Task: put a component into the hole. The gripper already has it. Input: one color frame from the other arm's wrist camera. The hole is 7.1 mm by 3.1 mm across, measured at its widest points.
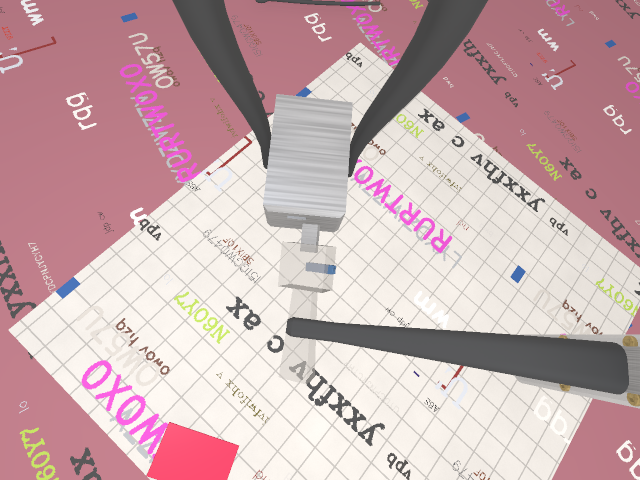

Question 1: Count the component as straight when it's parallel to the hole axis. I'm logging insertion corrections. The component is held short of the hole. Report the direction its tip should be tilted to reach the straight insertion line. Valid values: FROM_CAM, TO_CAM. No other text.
FROM_CAM

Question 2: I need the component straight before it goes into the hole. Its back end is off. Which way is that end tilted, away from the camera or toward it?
Away from the camera.

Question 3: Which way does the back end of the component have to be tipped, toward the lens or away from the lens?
Toward the lens

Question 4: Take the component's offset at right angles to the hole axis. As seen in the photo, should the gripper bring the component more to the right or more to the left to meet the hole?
It should bring it more to the left.

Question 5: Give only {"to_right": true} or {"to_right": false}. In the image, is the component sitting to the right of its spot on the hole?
{"to_right": true}

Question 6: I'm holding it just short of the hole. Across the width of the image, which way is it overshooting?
To the right.
